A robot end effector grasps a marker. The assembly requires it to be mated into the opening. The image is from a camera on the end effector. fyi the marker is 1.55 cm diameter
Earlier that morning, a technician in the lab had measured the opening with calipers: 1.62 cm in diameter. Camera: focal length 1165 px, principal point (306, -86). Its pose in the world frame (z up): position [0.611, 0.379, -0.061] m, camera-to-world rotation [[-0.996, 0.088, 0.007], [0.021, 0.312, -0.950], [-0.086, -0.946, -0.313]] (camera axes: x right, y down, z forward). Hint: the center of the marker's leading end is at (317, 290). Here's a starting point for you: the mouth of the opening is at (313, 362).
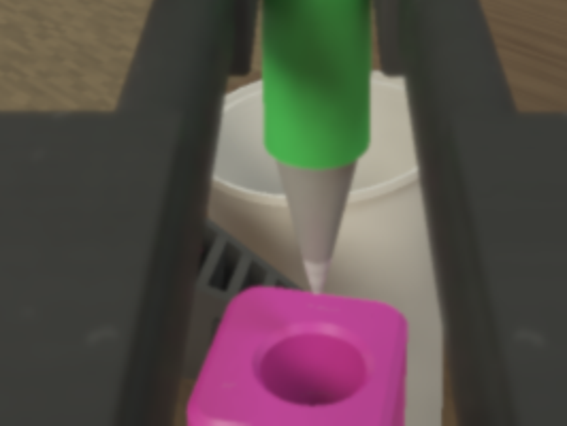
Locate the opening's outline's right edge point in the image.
(366, 362)
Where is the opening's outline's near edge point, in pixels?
(312, 400)
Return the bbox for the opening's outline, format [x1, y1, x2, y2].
[259, 327, 366, 400]
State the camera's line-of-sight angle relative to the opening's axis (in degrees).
50
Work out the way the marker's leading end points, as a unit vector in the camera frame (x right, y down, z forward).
[0.01, 0.95, 0.32]
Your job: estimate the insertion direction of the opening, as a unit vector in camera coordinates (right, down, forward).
[0.00, 0.95, 0.32]
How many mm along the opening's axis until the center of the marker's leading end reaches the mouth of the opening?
9.4 mm
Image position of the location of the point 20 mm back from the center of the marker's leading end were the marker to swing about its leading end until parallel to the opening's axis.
(317, 175)
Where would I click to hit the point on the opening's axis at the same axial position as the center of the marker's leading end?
(313, 310)
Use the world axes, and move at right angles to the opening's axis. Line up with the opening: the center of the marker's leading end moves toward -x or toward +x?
+x
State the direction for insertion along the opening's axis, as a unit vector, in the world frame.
[0.09, -0.01, -1.00]
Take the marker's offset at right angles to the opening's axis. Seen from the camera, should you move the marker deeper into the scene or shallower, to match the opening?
Shallower
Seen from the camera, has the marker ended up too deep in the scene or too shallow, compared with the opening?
Too deep
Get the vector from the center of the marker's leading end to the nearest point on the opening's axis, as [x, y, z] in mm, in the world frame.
[0.8, 4.6, 0.0]
